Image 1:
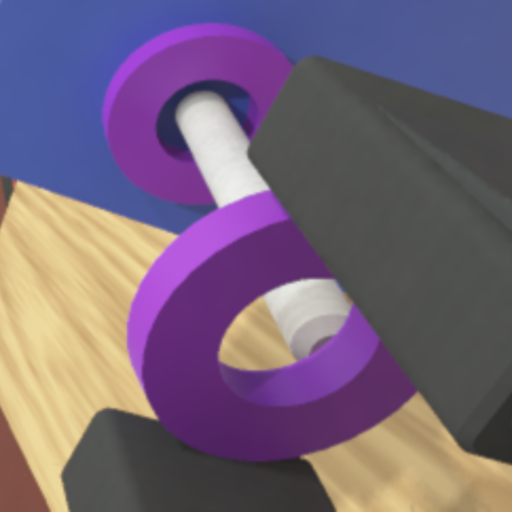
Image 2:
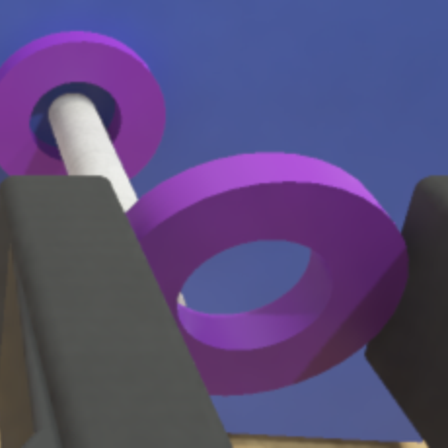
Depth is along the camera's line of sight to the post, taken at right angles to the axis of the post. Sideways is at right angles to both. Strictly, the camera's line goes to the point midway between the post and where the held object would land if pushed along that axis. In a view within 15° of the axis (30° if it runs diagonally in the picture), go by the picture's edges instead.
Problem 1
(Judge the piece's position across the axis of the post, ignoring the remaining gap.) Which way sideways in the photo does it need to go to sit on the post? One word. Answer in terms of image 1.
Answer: right
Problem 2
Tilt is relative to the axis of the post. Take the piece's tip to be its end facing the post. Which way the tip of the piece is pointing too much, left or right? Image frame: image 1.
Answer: It points too much to the left.
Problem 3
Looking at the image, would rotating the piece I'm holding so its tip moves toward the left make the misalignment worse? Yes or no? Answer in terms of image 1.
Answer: Yes
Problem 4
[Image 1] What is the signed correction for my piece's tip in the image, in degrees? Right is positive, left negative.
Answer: 7°
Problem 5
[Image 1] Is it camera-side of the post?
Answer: Yes.
